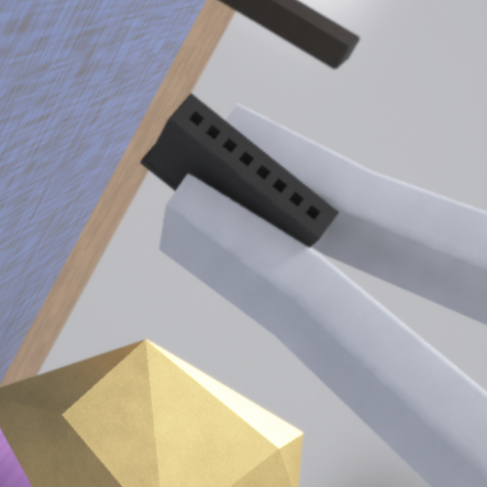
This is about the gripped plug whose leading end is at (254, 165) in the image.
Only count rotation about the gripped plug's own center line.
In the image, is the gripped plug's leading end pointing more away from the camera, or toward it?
toward
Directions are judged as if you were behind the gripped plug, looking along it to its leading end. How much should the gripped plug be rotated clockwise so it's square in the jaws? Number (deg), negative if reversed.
4.4
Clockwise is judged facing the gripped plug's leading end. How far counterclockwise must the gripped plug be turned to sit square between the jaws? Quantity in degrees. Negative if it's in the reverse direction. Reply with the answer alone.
4.4
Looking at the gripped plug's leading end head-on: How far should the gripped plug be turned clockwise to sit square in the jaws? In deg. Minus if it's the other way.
-4.4
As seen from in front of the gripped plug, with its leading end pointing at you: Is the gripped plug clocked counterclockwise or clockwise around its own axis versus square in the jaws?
clockwise
